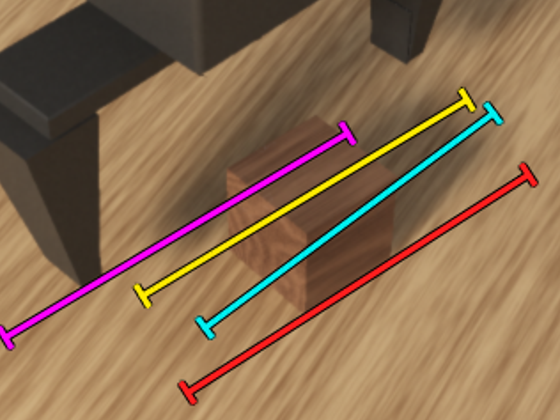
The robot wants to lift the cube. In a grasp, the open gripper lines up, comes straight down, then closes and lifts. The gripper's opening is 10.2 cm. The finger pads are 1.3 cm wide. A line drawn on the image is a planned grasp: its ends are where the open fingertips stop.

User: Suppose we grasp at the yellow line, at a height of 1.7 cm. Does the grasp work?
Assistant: Yes.
